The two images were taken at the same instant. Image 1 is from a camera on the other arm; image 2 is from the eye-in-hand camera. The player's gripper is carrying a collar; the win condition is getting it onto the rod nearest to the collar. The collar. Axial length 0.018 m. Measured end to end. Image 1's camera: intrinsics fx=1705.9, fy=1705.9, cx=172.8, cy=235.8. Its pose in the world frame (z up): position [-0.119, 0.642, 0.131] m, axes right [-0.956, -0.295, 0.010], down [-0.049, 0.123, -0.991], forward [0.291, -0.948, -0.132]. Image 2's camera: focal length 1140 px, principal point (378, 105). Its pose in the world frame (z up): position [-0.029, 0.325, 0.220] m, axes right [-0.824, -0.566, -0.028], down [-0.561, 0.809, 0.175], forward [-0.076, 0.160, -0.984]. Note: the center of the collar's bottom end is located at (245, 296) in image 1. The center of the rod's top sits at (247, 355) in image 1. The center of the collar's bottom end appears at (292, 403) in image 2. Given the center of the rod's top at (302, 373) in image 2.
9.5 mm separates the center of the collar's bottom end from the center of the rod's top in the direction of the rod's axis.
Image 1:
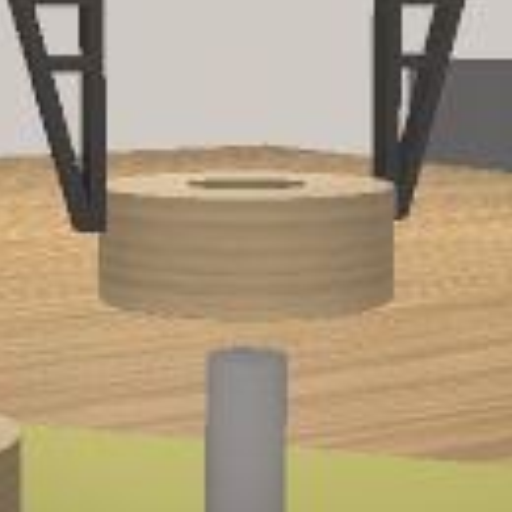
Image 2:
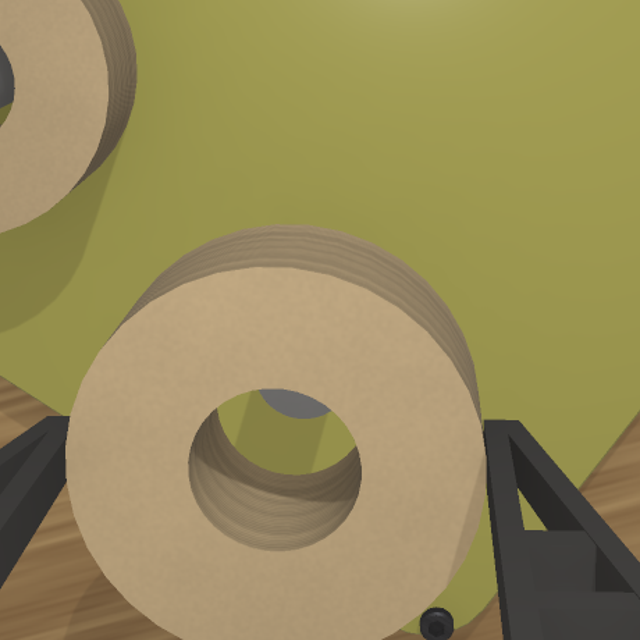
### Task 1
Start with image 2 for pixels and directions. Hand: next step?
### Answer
It's lined up and straight, so slide it straight on.
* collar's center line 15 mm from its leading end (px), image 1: (245, 201)
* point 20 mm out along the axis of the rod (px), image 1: (249, 230)
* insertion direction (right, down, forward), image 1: [-0.01, 0.99, 0.13]
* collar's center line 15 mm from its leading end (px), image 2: (277, 459)
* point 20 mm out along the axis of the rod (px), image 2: (286, 443)
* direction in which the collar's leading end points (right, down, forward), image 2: [0.04, -0.16, 0.99]
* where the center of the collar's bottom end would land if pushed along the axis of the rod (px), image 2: (300, 372)
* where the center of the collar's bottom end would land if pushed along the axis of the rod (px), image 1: (244, 355)
